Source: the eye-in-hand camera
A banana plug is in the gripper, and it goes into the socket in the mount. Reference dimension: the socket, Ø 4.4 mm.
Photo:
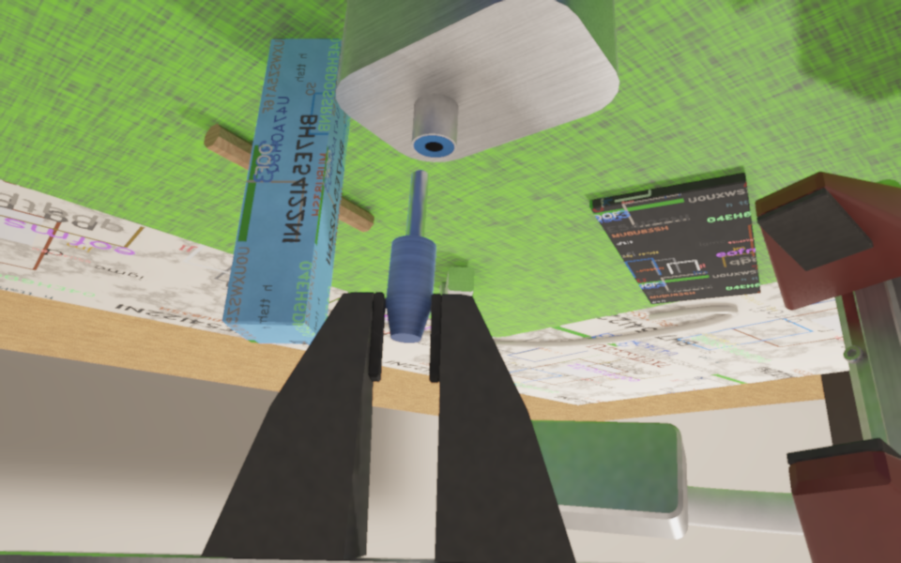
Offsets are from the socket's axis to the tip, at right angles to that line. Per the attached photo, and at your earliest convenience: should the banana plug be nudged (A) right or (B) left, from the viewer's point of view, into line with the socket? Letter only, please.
A
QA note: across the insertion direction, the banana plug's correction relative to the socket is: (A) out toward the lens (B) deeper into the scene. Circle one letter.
B
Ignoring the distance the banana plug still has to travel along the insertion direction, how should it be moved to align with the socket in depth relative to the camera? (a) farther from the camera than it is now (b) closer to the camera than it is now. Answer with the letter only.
a
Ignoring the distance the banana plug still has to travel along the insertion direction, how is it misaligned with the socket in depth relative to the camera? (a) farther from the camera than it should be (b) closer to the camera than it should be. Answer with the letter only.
b
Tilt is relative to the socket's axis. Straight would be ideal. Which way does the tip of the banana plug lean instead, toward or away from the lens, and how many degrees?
Away from the lens, 3°
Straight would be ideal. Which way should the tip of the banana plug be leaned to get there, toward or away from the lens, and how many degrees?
Toward the lens, 3°
